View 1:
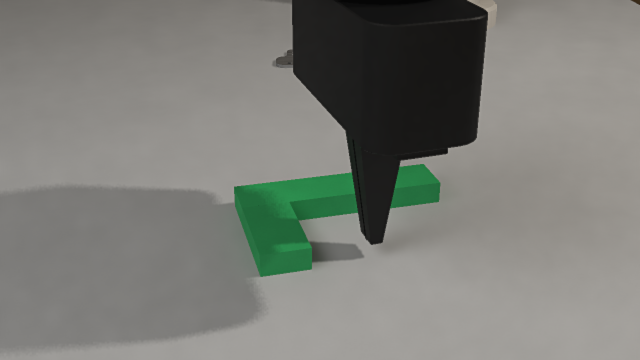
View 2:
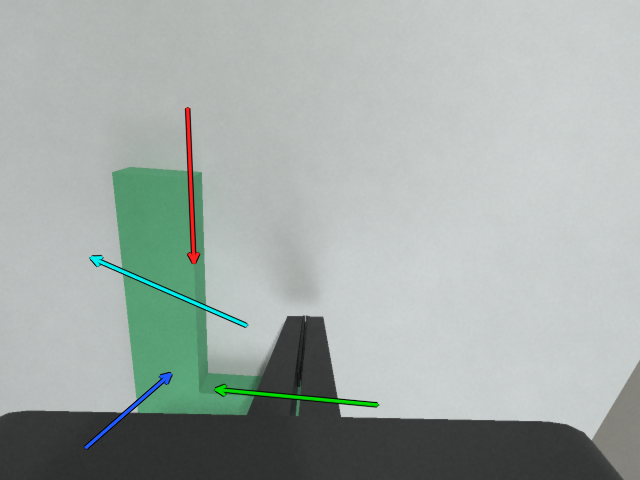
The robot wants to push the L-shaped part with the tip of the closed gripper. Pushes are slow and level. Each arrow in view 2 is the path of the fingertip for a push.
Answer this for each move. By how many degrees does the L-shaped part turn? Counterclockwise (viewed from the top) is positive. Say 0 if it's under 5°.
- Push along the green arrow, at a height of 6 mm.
-18
